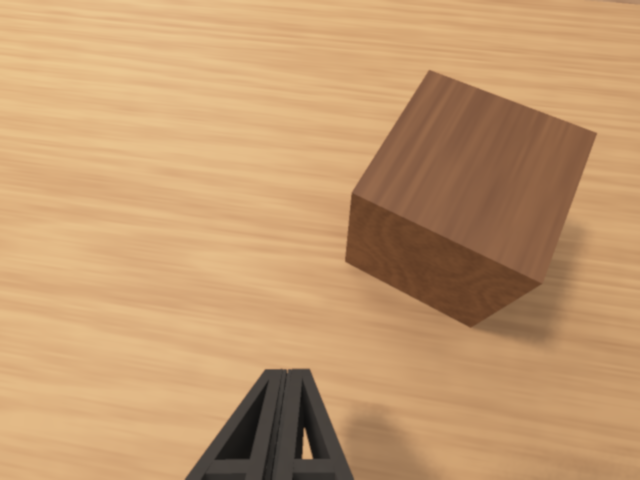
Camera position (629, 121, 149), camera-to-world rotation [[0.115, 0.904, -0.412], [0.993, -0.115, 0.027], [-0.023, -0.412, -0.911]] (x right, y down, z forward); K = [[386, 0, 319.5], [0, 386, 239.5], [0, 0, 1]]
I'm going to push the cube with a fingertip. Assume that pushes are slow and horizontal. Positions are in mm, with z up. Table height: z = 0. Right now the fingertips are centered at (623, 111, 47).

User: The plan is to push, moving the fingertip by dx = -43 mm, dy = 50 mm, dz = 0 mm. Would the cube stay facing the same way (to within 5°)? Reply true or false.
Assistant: true

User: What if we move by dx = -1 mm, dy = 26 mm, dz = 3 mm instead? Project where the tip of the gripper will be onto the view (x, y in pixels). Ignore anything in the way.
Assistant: (395, 372)

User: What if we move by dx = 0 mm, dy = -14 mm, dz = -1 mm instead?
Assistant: (232, 399)

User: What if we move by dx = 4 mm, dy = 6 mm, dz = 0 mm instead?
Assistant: (316, 404)

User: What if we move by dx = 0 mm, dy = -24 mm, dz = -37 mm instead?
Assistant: (228, 407)
